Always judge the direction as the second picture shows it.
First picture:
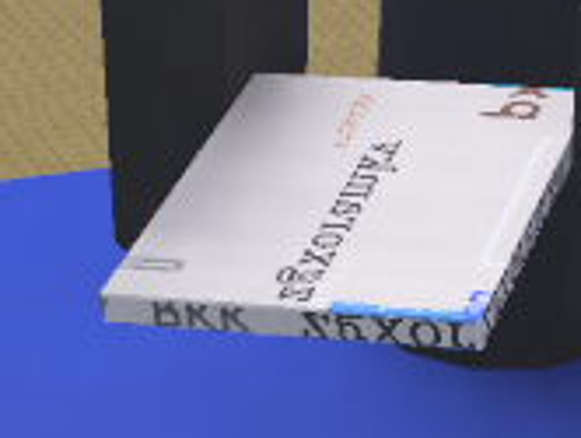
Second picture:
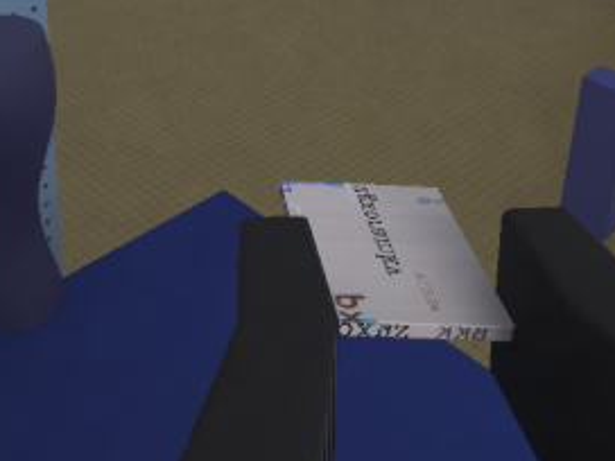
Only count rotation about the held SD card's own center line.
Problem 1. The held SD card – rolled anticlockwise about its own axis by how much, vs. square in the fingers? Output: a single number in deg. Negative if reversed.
-5
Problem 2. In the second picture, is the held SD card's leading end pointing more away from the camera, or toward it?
away
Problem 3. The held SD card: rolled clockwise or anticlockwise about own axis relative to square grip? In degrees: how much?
5° clockwise
